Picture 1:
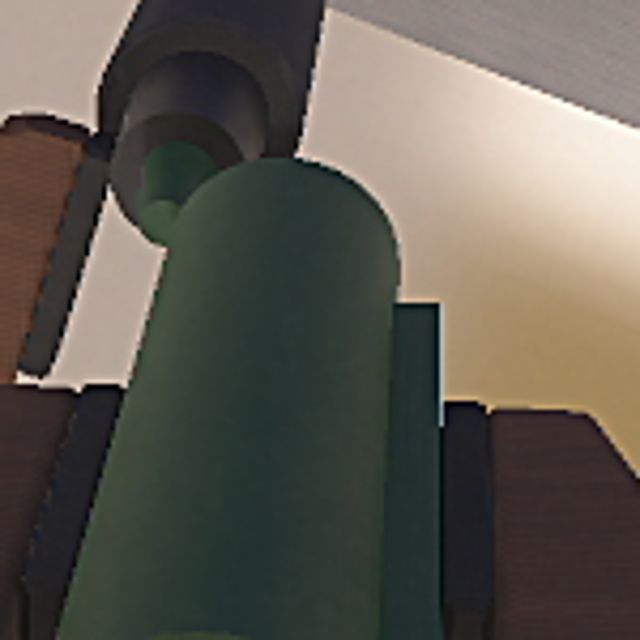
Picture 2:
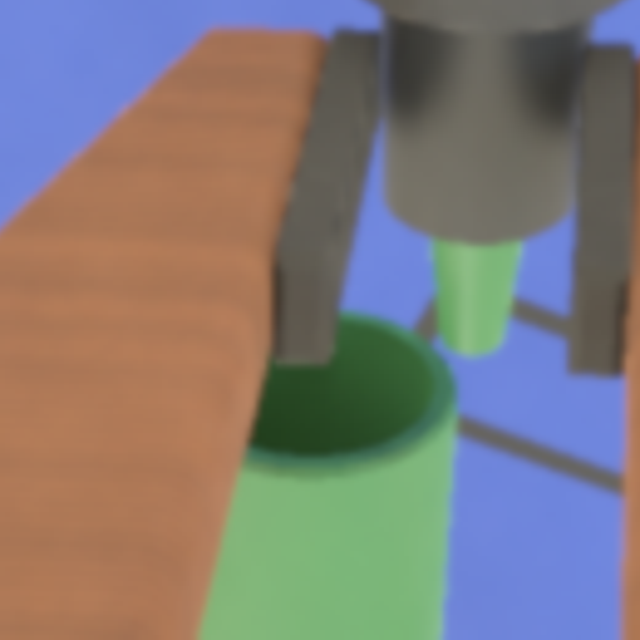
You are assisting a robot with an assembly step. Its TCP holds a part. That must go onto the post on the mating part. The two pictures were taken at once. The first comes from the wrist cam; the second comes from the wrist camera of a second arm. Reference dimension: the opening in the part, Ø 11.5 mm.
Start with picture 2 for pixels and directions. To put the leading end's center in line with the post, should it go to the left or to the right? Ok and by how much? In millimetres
7.3 mm right
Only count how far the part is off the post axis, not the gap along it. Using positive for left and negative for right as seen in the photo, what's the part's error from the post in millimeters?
+7.3 mm
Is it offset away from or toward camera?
Away
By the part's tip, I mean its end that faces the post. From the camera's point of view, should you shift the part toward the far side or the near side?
The near side
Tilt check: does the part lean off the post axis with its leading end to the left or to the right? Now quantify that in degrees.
1 deg right
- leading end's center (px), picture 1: (283, 262)
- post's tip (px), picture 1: (163, 223)
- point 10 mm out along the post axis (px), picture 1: (139, 293)
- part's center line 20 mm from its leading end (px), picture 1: (254, 448)
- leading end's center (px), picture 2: (314, 383)
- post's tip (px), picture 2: (471, 336)
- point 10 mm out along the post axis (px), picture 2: (462, 520)
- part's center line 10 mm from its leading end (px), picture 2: (304, 569)
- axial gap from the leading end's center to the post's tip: 4.3 mm
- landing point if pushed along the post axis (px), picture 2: (317, 305)
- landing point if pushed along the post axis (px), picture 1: (288, 233)
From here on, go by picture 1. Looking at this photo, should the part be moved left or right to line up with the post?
It should be moved left.
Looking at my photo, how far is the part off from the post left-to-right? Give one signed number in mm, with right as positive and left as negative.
+7.6 mm
